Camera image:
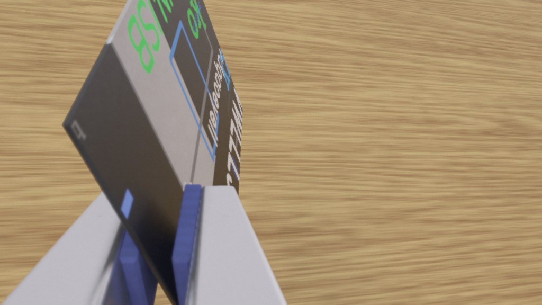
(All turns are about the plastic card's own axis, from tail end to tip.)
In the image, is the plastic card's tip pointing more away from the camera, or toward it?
Away
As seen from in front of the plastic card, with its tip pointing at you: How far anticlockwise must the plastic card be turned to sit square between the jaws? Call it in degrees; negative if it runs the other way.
+15.8
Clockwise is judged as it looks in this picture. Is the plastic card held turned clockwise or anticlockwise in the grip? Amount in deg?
Anticlockwise, 15.8°
